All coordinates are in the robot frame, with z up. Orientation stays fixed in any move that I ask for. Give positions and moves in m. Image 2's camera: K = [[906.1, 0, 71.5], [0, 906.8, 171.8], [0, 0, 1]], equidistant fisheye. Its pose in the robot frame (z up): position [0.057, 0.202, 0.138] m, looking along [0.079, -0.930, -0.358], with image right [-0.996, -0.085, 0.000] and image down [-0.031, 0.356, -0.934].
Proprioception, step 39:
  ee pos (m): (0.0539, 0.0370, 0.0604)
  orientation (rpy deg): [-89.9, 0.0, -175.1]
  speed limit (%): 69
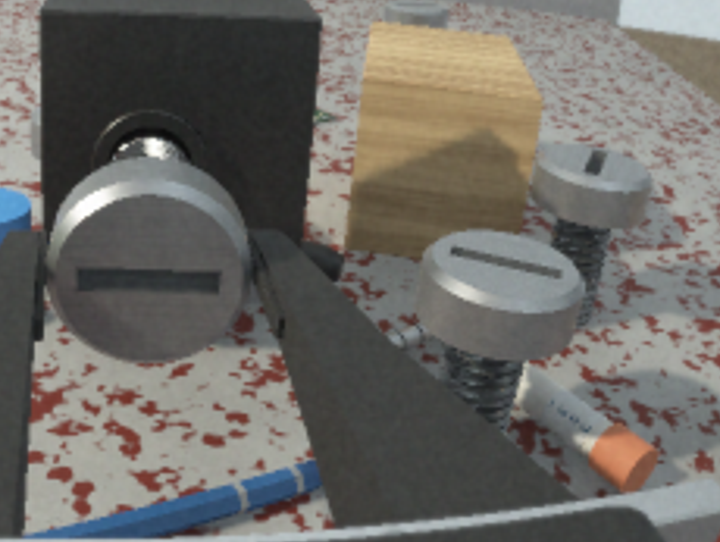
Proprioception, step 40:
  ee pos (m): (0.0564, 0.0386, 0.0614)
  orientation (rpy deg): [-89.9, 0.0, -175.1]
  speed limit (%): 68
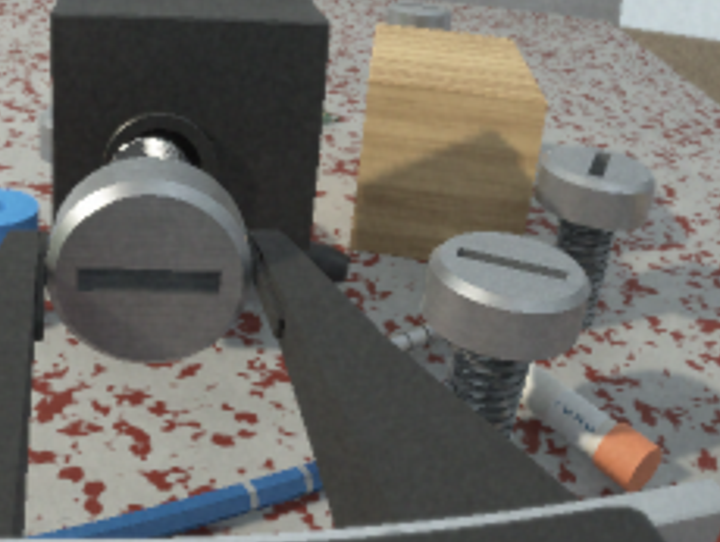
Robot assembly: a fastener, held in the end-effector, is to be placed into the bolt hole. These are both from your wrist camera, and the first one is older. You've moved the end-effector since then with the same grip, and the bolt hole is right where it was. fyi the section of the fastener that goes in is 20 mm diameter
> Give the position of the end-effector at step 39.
(0.0539, 0.0370, 0.0604)
